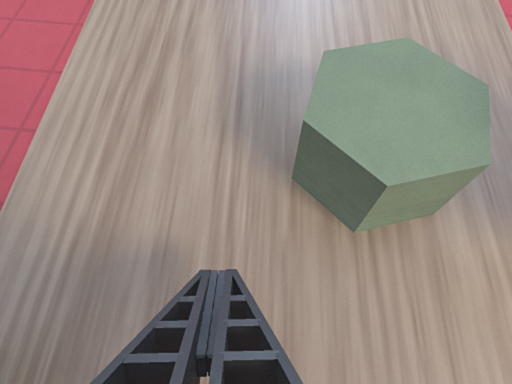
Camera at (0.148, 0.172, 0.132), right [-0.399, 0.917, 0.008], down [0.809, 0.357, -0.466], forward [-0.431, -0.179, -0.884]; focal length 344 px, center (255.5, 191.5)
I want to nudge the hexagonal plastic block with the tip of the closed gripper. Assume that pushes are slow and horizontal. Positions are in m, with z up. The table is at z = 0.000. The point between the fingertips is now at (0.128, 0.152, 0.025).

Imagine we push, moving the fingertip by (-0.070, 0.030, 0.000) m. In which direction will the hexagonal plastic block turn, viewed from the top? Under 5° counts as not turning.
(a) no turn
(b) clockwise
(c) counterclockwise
a
